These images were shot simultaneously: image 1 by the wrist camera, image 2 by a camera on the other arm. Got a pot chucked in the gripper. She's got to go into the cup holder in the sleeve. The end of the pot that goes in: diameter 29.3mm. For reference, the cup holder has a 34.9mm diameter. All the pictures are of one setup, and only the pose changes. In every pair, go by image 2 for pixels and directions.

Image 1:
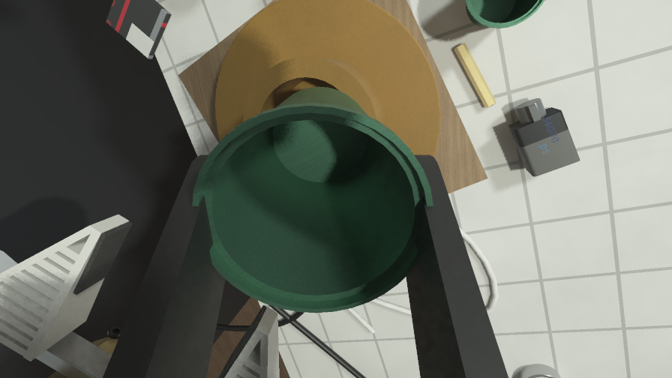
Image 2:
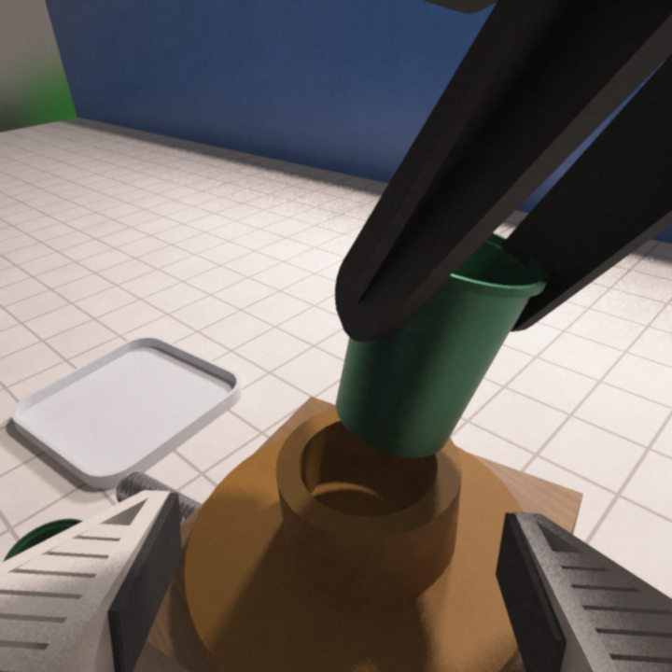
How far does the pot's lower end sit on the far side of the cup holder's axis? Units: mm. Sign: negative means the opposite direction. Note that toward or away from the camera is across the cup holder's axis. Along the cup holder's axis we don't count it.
4.8
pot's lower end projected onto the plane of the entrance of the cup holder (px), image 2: (392, 447)
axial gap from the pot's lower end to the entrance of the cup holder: 10.8 mm

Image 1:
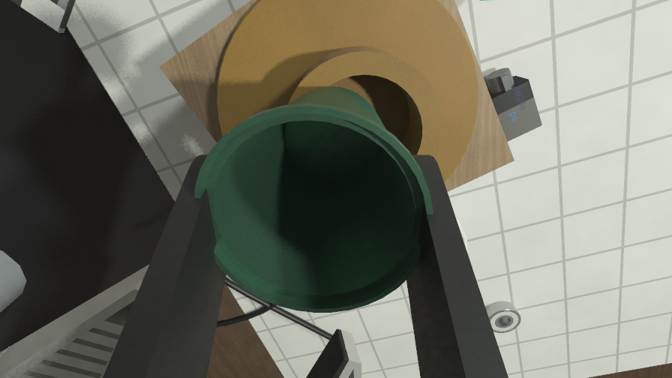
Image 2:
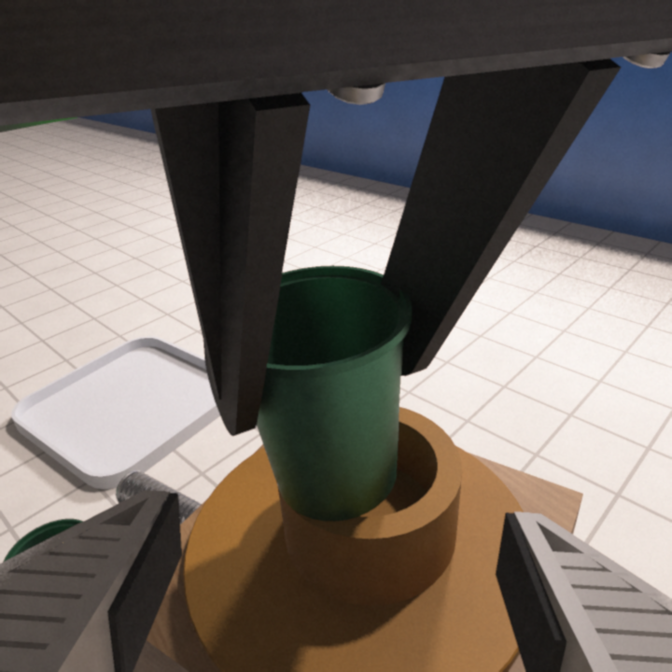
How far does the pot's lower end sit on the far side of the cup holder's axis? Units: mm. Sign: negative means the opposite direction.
-4.2
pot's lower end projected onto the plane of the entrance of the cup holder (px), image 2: (336, 474)
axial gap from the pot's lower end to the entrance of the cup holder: 1.0 mm
